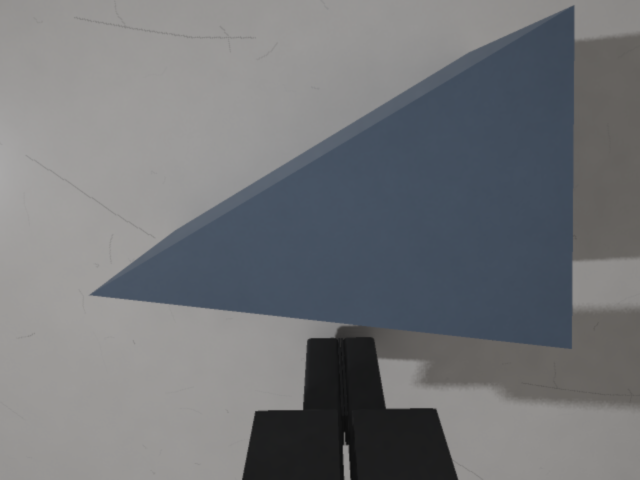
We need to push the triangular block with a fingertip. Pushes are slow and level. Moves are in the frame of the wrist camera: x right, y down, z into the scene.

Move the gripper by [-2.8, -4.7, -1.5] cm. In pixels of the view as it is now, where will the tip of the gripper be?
[246, 202]

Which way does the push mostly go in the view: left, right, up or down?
up

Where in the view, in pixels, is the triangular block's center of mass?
[382, 207]

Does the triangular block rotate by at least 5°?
Yes.
